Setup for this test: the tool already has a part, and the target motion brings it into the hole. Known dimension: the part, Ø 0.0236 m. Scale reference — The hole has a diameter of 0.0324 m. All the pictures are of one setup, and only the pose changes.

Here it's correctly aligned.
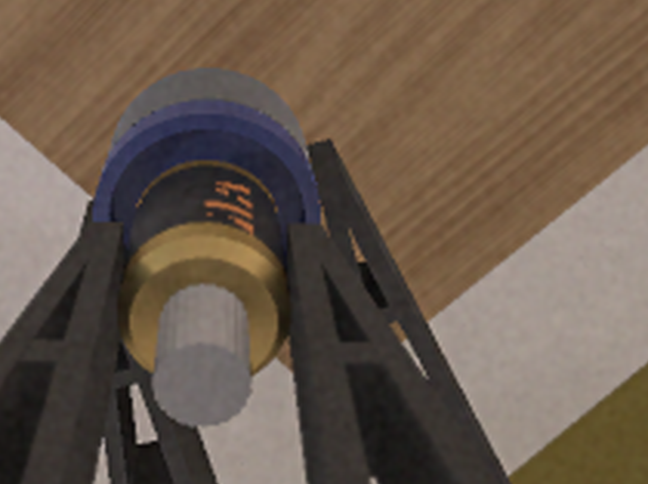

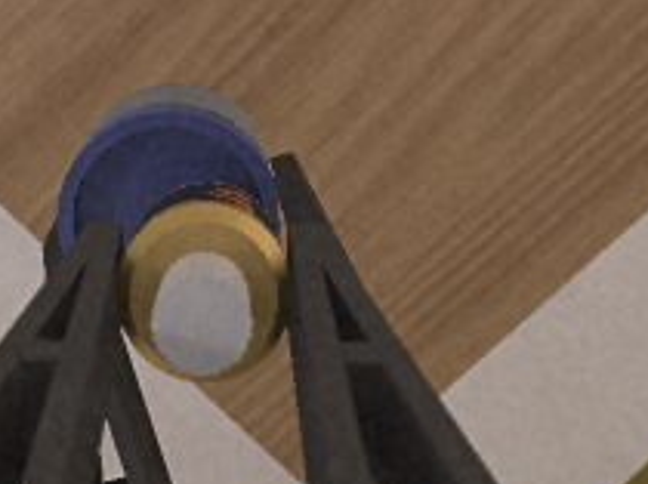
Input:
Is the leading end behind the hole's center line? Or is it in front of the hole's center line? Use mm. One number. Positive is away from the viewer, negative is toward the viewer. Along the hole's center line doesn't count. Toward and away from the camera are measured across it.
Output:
3.3
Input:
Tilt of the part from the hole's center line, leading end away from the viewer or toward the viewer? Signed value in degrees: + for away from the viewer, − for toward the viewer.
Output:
11
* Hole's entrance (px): x=168, y=220
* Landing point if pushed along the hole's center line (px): x=207, y=243
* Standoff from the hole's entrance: 3.6 mm

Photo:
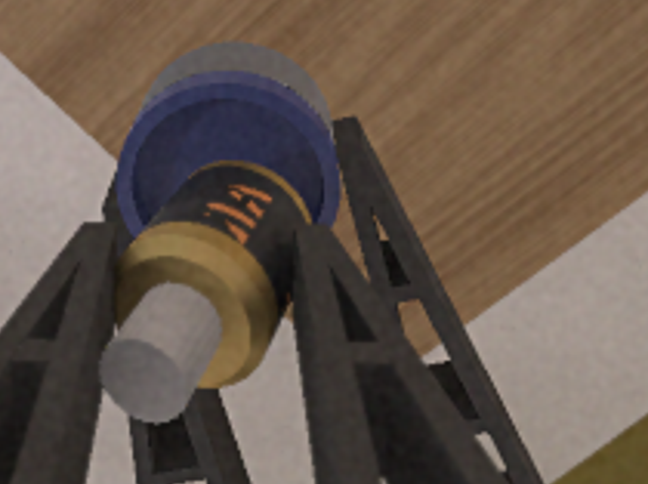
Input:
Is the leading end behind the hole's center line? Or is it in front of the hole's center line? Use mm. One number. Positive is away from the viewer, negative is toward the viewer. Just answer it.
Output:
3.3
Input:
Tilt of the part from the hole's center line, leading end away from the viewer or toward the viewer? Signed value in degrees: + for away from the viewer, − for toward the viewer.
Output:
-3
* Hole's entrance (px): x=227, y=189
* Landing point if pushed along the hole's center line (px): x=247, y=209
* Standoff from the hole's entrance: 4.0 mm

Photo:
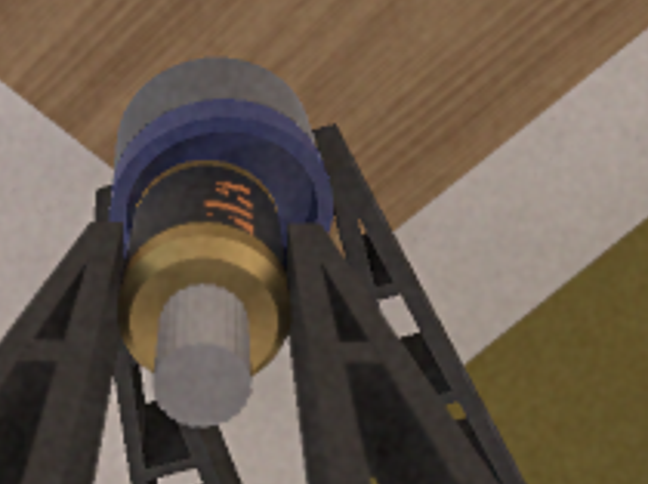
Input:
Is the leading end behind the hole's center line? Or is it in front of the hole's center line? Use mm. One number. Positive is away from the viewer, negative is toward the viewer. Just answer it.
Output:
-1.2
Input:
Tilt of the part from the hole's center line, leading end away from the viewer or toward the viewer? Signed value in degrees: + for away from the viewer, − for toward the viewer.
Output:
7
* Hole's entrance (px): x=222, y=215
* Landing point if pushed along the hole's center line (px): x=206, y=211
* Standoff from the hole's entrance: 2.5 mm

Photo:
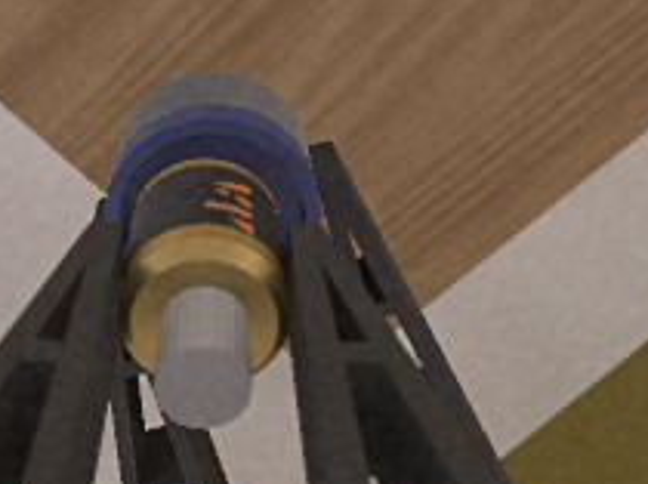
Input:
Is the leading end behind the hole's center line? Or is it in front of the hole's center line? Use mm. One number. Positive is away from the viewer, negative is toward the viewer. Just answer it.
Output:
-3.5
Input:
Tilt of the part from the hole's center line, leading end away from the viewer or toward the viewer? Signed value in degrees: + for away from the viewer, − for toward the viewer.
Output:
0
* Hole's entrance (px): x=212, y=219
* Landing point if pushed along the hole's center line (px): x=206, y=201
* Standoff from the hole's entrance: 5.8 mm

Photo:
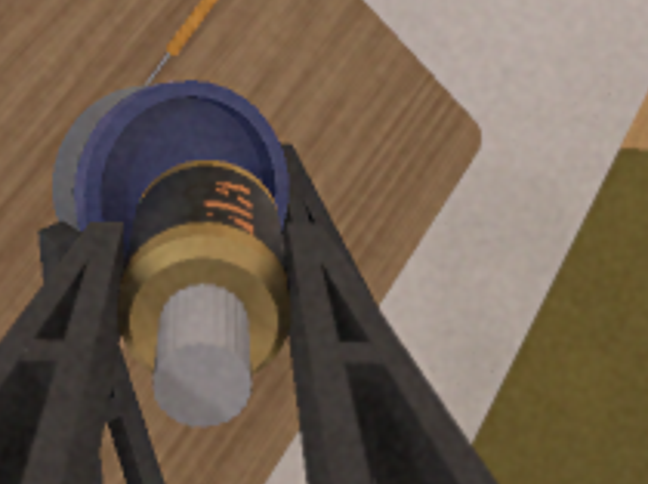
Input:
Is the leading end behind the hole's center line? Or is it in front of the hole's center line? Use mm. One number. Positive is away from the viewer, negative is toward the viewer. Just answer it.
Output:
1.6
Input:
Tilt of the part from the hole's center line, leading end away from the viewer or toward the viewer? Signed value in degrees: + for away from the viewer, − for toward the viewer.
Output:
18
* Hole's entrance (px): x=191, y=190
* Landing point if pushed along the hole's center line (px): x=194, y=217
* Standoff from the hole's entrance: 5.3 mm
